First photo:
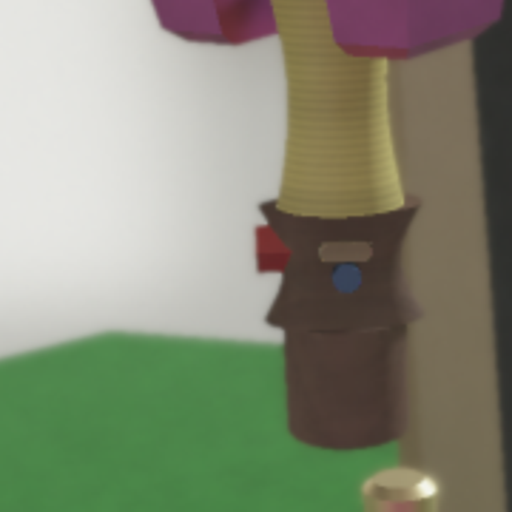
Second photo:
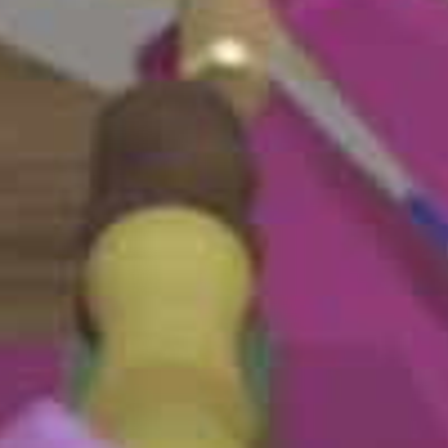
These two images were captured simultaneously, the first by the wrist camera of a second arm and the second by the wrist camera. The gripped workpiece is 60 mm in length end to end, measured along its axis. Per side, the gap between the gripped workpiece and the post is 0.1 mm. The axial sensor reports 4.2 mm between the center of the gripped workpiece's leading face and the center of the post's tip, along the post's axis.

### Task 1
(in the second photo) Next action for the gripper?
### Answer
Move the gripped workpiece 3.7 mm right and 2.0 mm closer to the camera. Then guide it straight on.
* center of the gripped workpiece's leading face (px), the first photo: [348, 429]
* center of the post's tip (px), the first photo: [399, 478]
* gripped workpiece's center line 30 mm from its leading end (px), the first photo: [335, 65]
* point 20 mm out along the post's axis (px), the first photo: [392, 247]
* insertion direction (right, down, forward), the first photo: [0.02, 0.92, 0.38]
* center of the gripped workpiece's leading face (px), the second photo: [169, 143]
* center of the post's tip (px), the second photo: [223, 89]
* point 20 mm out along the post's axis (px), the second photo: [228, 227]
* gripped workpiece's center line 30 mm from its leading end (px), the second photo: [167, 374]
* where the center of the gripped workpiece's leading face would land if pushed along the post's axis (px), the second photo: [170, 116]
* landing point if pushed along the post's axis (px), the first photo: [350, 476]
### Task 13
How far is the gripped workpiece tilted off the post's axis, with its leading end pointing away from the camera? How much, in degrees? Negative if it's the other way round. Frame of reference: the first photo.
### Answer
-0.2
